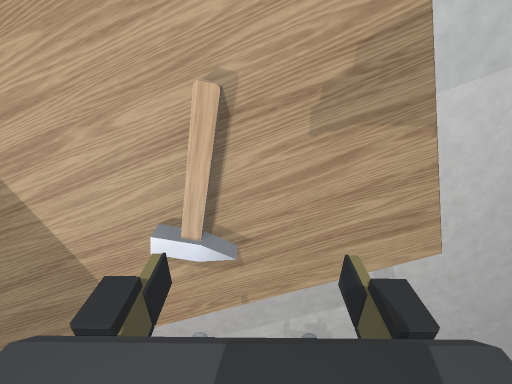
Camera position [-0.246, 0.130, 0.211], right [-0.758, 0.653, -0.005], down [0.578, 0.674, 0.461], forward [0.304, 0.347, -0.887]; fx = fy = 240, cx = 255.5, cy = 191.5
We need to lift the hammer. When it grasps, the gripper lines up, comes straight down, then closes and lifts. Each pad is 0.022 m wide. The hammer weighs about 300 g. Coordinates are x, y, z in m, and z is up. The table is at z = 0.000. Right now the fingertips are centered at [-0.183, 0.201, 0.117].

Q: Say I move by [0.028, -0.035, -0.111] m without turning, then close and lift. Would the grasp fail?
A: No
